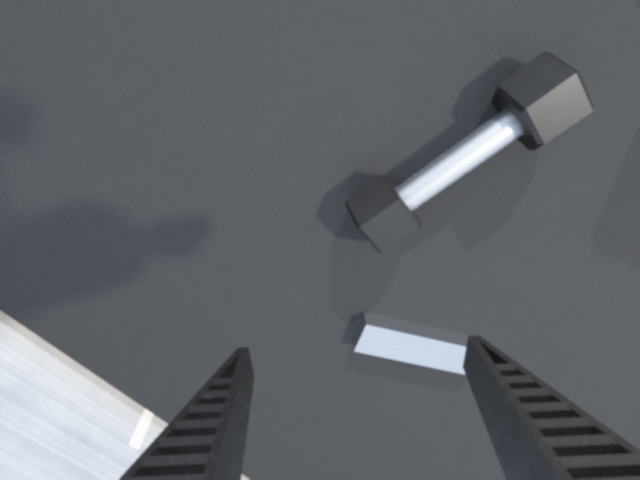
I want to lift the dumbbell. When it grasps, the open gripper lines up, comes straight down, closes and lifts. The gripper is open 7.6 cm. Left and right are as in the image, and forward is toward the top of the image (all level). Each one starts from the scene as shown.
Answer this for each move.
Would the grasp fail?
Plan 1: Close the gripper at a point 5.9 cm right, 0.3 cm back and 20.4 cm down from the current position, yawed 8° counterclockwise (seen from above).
Yes
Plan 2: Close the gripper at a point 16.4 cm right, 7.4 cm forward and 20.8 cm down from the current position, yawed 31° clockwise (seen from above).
Yes
